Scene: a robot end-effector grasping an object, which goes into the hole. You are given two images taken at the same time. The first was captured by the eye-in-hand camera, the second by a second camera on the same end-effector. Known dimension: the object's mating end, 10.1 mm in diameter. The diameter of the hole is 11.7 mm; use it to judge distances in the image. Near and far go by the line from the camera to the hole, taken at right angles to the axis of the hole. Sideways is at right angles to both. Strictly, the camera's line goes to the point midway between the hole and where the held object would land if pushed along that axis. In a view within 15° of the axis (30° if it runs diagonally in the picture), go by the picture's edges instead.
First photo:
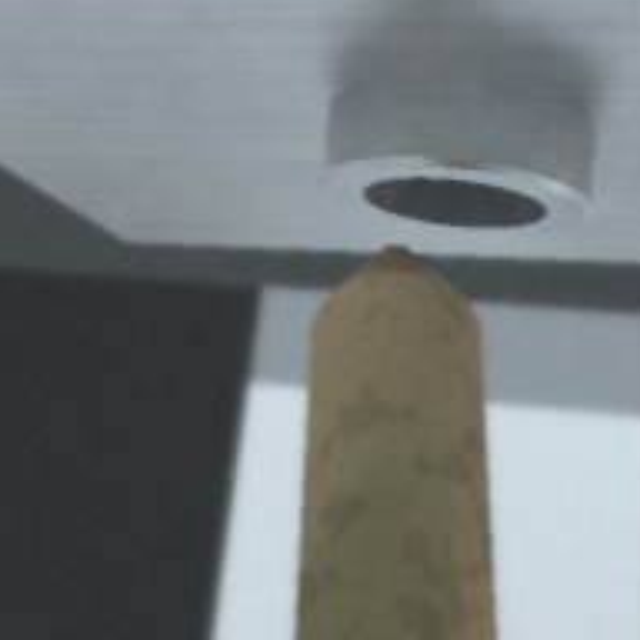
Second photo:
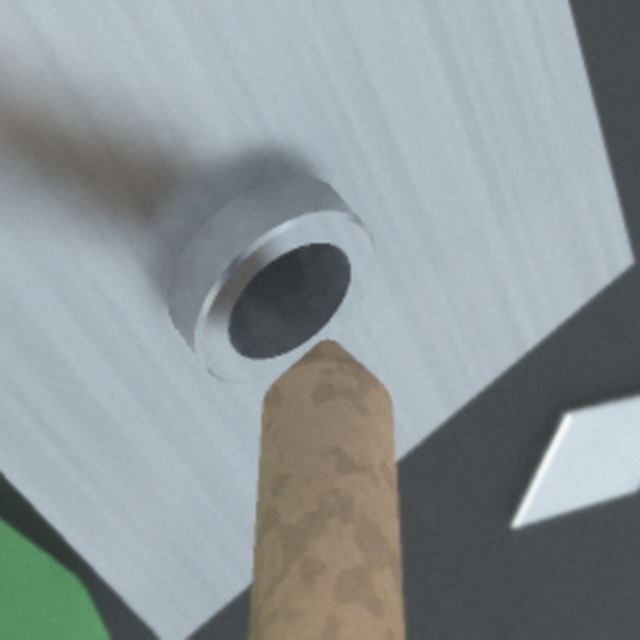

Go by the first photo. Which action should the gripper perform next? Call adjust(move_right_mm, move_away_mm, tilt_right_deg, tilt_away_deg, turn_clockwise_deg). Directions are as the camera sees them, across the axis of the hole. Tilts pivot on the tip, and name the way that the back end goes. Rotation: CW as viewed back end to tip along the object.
adjust(3.3, -1.3, -5, 32, 0)
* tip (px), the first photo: (396, 258)
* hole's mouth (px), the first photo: (454, 203)
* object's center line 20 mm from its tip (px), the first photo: (396, 549)
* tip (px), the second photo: (327, 350)
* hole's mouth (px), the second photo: (291, 301)
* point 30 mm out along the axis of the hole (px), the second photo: (527, 606)
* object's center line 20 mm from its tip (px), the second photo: (326, 574)
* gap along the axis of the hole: 3 mm
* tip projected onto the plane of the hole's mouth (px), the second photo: (306, 322)
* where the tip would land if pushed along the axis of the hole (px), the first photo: (401, 203)
